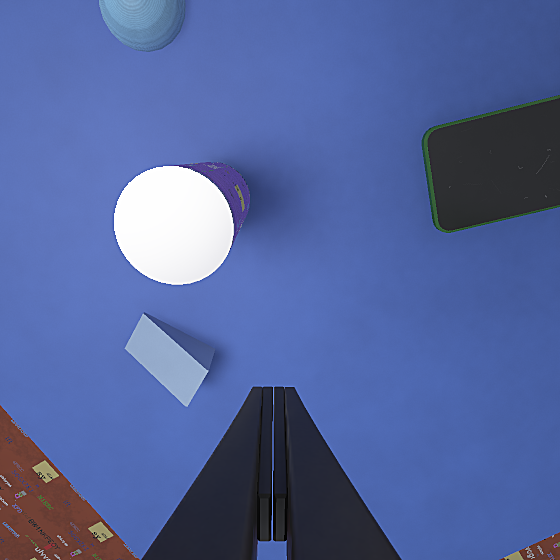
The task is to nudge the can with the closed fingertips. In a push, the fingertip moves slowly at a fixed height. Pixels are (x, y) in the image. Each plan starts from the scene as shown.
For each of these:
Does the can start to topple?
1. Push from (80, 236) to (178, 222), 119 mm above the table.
Yes.
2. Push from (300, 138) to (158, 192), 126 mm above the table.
Yes.
